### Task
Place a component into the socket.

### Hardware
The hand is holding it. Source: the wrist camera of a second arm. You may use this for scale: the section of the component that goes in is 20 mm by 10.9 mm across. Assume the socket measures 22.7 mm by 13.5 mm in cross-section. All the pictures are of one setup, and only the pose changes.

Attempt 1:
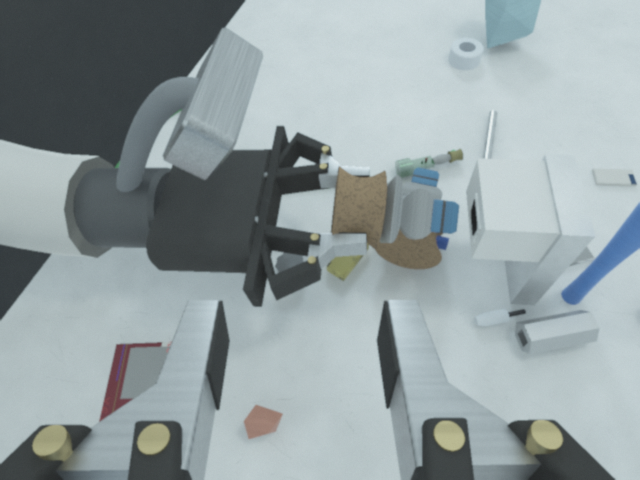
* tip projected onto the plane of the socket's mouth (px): (473, 219)

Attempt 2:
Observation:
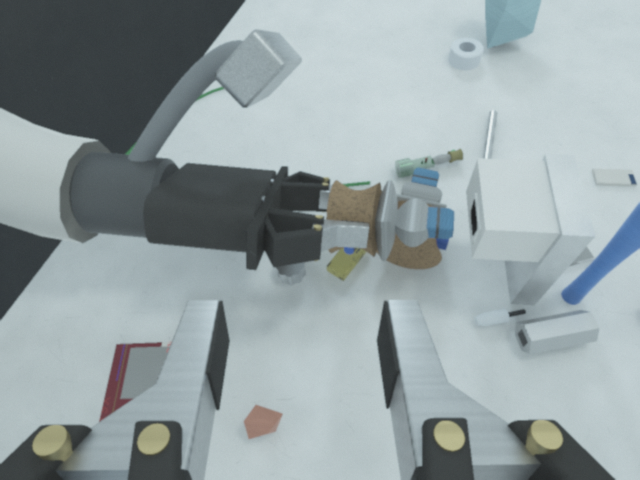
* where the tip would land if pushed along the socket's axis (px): (472, 225)

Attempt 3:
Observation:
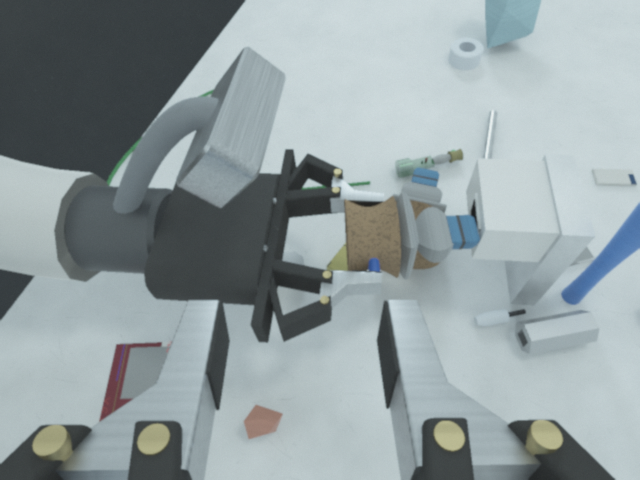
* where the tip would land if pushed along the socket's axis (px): (477, 232)

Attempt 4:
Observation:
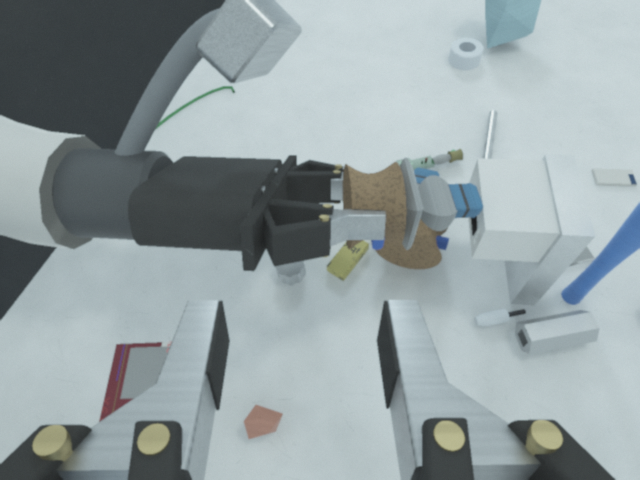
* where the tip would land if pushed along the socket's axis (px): (481, 201)

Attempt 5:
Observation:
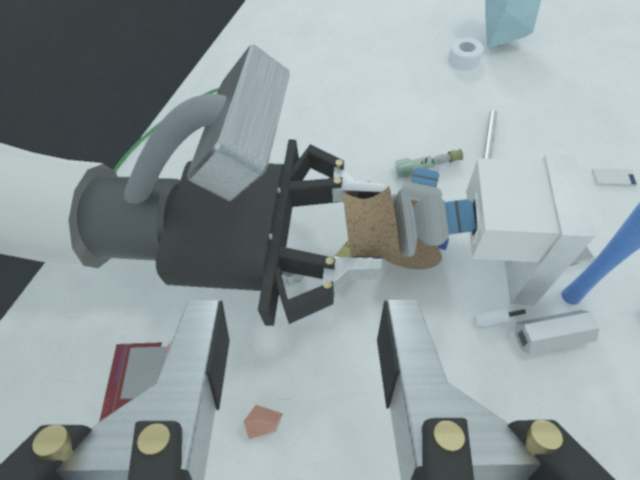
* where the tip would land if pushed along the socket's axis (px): (475, 215)

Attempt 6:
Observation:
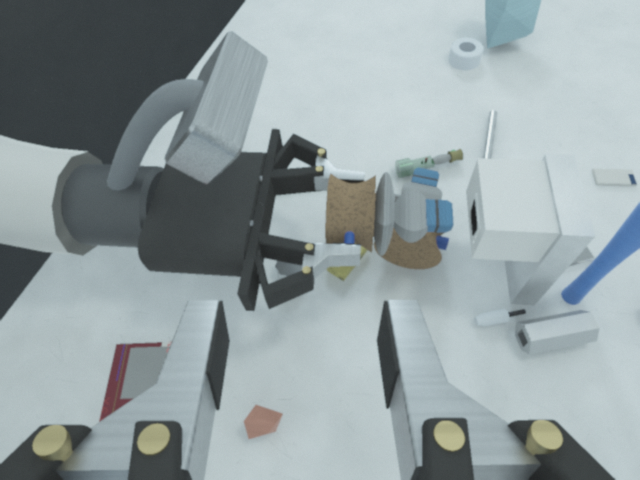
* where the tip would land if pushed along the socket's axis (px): (473, 218)

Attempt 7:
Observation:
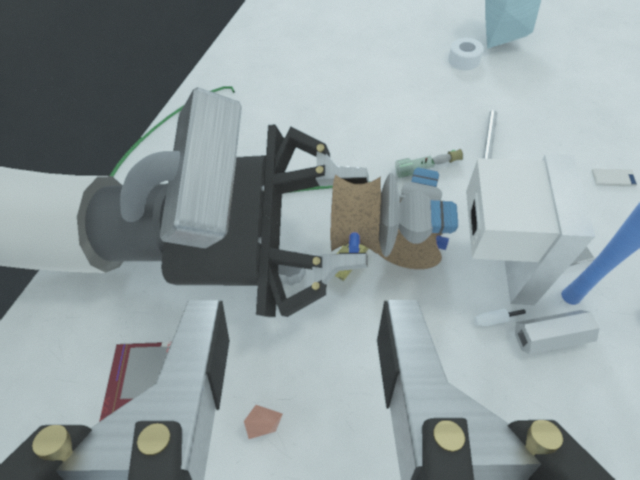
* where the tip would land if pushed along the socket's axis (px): (473, 219)

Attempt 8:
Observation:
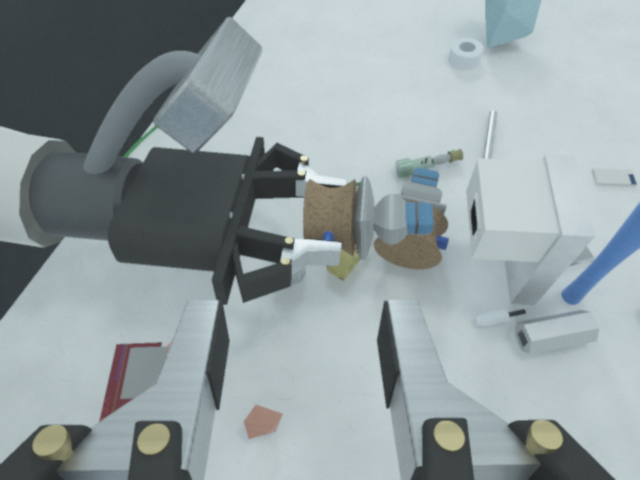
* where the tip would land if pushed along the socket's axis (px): (475, 221)
